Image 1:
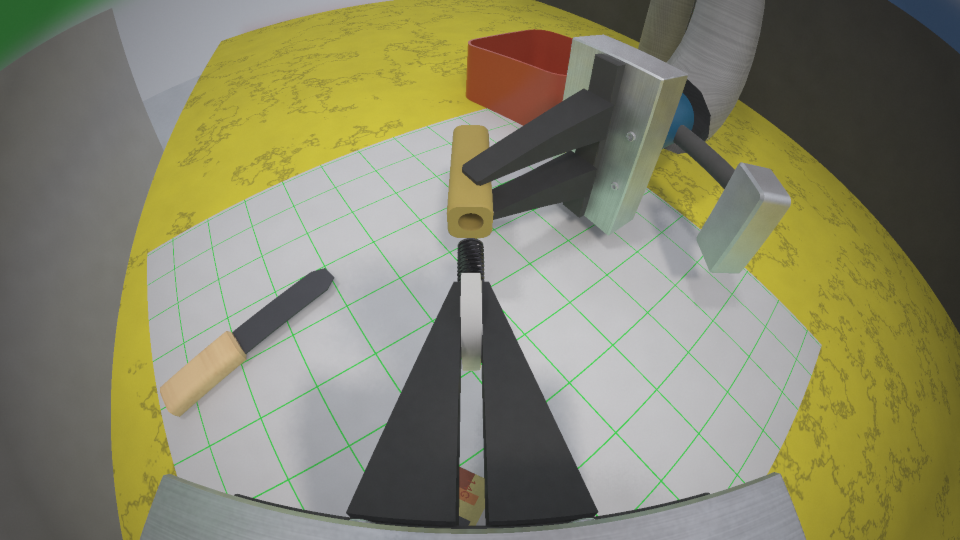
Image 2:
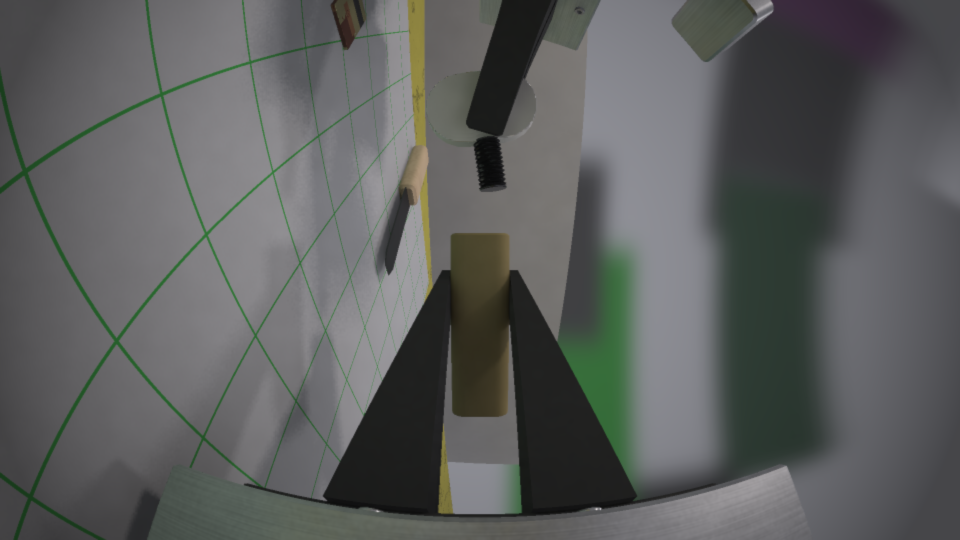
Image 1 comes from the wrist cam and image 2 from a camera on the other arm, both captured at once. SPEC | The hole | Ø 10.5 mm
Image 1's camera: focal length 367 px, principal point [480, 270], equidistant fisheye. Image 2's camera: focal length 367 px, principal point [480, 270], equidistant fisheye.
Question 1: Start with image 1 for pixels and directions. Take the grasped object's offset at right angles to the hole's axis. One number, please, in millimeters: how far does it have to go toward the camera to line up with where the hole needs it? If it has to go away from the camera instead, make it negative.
-4.1 mm
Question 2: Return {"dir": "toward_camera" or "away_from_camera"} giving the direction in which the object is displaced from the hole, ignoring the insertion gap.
{"dir": "toward_camera"}
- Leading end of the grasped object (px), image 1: [470, 244]
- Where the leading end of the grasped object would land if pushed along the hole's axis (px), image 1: [470, 215]
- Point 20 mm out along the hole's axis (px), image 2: [481, 177]
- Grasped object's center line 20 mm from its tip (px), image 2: [485, 135]
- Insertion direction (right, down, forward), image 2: [0.00, 1.00, 0.03]
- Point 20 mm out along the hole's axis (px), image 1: [470, 260]
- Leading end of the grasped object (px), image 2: [493, 189]
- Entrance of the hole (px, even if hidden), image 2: [481, 234]
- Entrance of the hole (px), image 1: [470, 222]
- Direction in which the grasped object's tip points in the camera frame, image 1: [-0.02, -0.87, 0.50]
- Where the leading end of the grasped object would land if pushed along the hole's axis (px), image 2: [493, 234]
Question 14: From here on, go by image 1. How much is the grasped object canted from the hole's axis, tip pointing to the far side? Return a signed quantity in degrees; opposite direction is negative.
-7
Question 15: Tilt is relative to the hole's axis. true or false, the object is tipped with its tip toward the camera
true
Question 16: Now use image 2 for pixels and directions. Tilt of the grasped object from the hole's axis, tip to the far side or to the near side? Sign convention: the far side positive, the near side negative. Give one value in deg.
1
